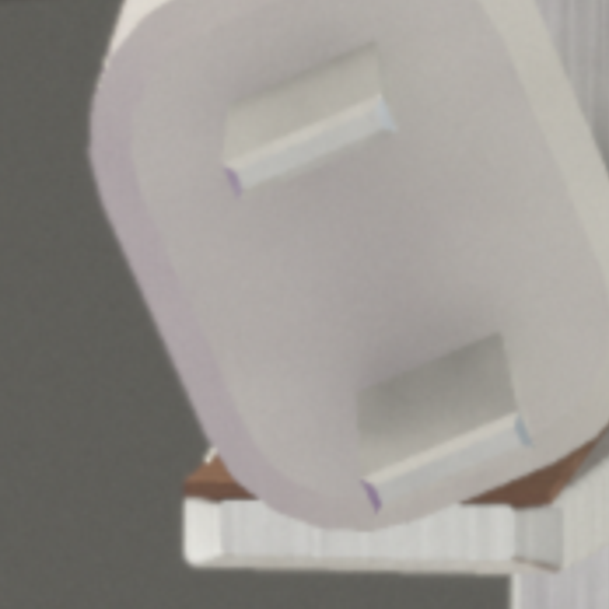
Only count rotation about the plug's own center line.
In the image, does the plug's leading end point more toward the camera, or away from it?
Toward

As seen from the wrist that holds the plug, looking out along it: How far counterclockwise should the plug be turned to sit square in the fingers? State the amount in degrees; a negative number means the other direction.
23

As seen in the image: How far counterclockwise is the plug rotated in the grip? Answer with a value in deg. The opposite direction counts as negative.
23

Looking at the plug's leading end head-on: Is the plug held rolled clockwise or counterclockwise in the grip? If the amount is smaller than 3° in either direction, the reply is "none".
Counterclockwise

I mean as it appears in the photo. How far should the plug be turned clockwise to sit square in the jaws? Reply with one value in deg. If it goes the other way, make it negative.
23
